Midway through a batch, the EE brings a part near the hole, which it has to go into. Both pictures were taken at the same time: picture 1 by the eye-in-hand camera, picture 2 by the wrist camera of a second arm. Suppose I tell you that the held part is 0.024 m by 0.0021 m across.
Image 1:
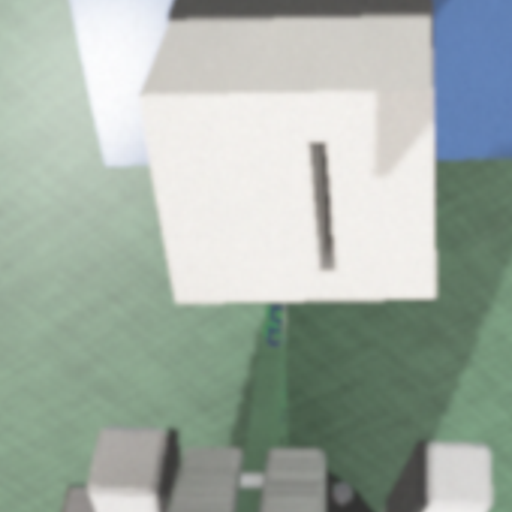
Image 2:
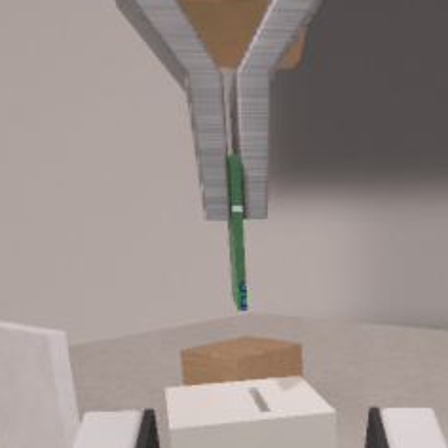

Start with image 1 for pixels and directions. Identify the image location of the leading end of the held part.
(277, 370)

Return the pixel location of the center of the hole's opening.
(322, 209)

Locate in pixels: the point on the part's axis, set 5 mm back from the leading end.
(273, 407)

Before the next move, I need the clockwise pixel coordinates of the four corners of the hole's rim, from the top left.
(308, 142), (326, 142), (336, 271), (319, 272)

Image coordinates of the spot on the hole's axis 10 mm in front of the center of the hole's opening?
(316, 263)

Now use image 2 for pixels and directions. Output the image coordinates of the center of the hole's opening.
(258, 398)

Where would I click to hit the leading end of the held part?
(239, 304)

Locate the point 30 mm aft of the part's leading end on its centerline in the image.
(232, 169)

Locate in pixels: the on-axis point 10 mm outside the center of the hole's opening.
(256, 360)

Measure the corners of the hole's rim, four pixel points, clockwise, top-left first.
(247, 387), (255, 387), (271, 411), (261, 412)

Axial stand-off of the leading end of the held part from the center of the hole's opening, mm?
24.6 mm

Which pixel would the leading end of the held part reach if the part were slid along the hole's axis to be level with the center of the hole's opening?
(246, 402)

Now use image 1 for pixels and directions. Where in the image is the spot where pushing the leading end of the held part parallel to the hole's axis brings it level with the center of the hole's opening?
(298, 221)

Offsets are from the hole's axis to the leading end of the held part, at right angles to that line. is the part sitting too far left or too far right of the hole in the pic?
too far left

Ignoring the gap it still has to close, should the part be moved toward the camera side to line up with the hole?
Yes

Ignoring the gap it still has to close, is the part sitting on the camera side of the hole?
No
